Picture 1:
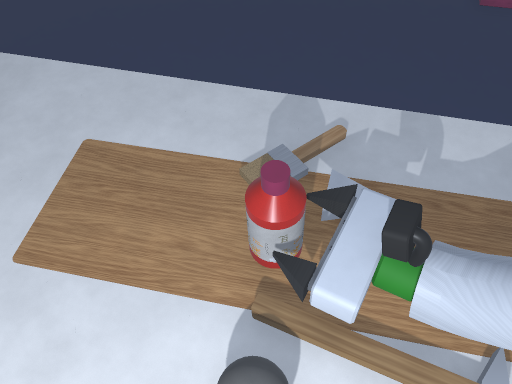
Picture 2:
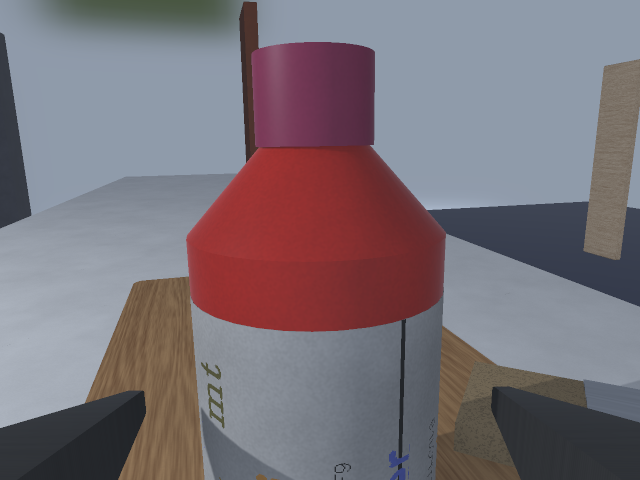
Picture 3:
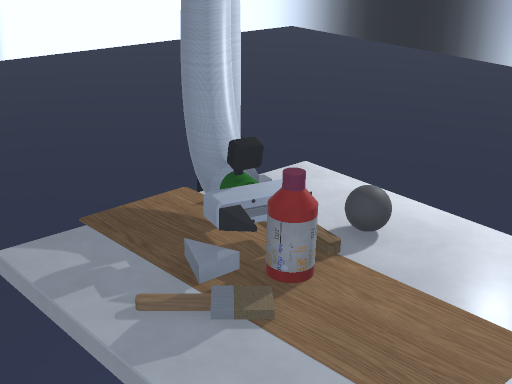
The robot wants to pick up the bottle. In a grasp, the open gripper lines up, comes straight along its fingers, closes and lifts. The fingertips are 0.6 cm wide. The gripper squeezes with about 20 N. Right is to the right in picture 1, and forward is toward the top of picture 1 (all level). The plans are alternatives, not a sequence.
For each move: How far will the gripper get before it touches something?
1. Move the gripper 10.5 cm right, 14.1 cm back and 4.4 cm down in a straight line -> About 7.4 cm
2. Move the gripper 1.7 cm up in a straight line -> All the way
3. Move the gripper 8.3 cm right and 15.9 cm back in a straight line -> All the way
